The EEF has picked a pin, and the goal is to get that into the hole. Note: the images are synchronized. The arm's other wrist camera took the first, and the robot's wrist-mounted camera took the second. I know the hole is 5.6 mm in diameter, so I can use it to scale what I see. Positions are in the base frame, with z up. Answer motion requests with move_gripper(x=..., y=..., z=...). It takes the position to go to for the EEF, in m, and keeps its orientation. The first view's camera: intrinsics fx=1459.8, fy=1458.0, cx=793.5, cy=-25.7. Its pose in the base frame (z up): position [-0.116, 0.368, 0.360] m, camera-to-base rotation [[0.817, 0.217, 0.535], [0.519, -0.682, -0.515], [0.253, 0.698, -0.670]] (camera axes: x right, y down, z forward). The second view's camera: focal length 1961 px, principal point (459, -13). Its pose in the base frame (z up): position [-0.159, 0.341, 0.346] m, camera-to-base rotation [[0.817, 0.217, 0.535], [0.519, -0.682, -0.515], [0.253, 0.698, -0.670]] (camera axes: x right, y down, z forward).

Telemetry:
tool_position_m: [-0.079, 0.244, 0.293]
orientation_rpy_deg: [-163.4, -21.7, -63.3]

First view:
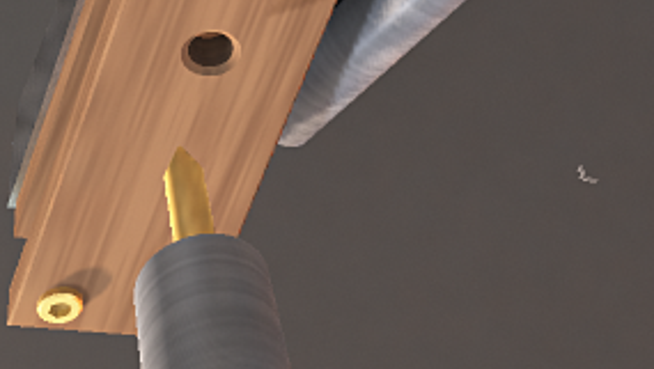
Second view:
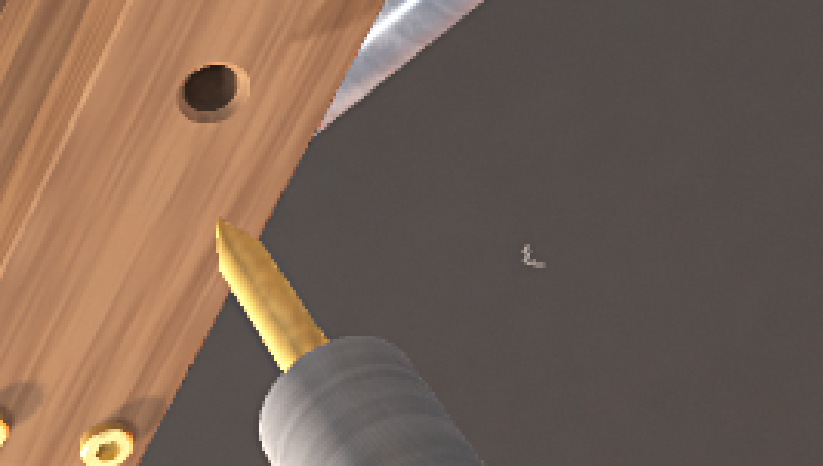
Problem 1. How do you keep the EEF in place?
move_gripper(x=-0.079, y=0.244, z=0.293)
